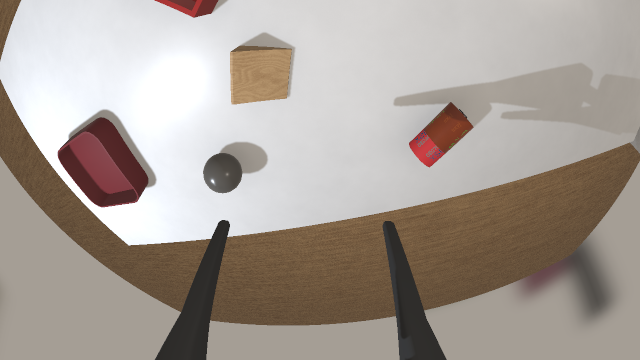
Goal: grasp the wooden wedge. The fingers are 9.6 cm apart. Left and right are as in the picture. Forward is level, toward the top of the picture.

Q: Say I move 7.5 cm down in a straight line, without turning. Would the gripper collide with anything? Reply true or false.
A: false
